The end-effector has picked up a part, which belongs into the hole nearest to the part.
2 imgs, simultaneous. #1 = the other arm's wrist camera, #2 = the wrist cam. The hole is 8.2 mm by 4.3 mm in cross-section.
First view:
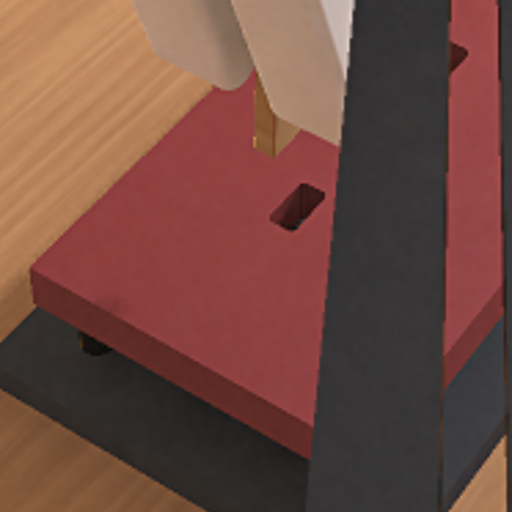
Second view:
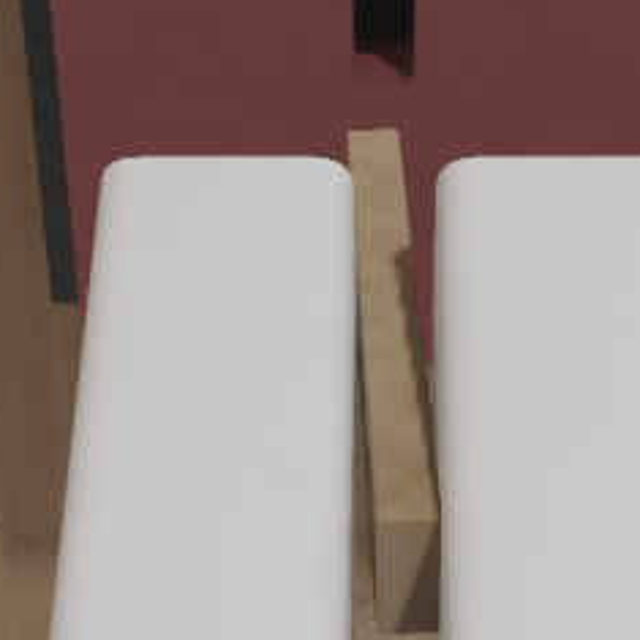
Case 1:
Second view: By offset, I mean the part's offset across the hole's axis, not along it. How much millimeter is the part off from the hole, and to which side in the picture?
0.6 mm to the left
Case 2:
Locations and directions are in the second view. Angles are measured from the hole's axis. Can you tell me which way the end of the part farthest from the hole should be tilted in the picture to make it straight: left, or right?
Left
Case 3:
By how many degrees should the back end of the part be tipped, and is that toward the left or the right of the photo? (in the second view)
3°, toward the left.
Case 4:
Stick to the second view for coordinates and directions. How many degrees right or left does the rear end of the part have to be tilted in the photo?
3° left.
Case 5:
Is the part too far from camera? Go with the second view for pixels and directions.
Yes
